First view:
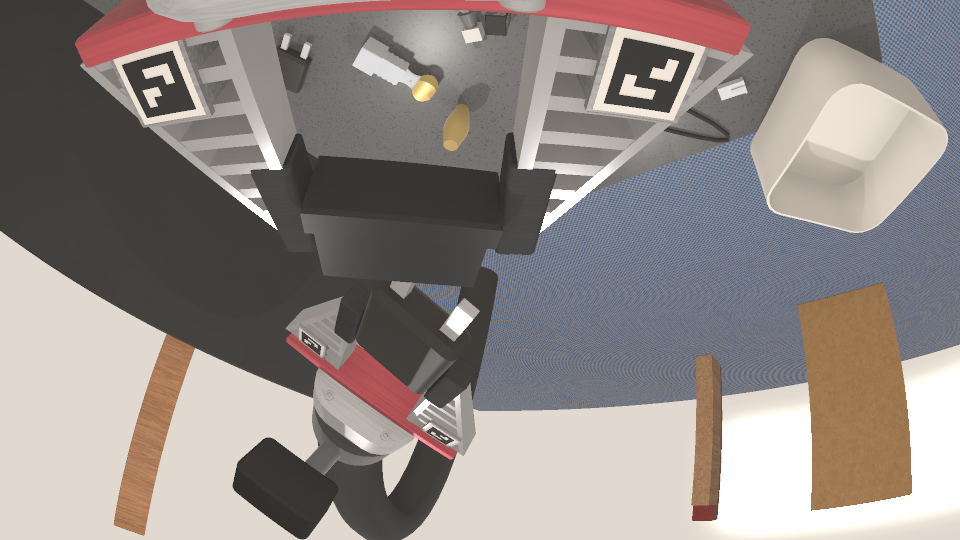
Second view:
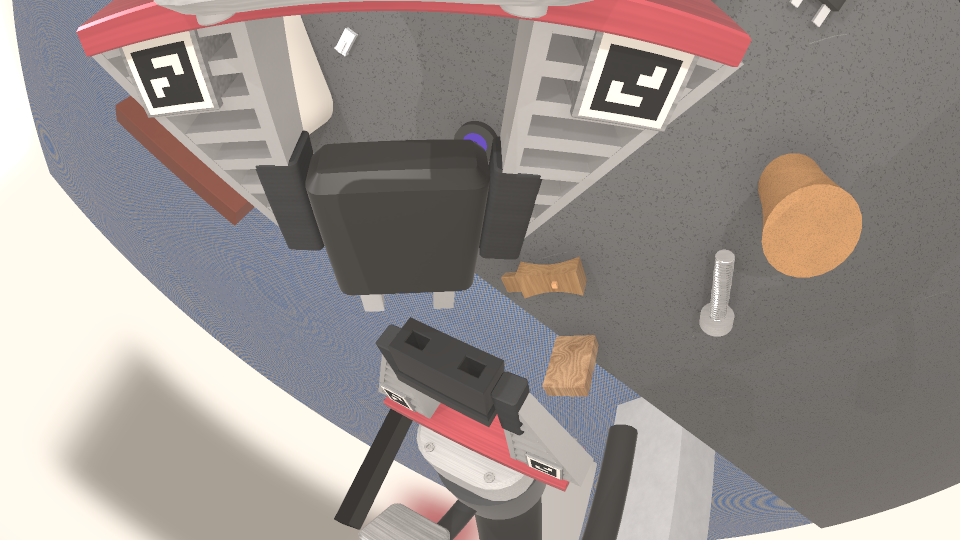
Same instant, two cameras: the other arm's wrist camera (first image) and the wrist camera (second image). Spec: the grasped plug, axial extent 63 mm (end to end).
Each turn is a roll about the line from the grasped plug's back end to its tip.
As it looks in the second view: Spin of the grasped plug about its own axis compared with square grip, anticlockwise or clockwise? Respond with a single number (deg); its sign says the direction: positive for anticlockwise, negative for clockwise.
6
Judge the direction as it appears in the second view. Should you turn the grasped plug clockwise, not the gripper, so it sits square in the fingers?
Yes
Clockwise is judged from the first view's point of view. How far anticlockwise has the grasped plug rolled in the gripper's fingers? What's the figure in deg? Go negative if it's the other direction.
-6
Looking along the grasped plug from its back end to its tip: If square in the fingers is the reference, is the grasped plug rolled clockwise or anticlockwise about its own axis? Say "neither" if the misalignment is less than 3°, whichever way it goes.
Anticlockwise
